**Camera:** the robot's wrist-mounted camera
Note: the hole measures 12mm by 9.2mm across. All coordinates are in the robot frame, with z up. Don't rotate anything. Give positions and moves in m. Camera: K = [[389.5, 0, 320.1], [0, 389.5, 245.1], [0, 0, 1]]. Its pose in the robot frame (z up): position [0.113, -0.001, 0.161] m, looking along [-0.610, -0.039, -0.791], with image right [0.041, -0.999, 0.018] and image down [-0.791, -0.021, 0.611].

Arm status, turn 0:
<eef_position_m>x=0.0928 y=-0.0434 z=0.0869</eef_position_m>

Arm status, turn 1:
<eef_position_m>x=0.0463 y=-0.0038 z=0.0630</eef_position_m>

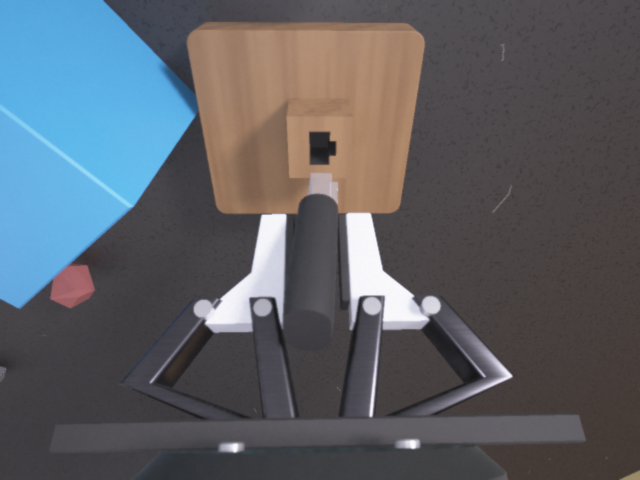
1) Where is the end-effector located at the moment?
x=0.0463 y=-0.0038 z=0.0630

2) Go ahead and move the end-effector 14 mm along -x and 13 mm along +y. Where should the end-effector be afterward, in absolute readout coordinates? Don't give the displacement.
x=0.0323 y=0.0092 z=0.0630
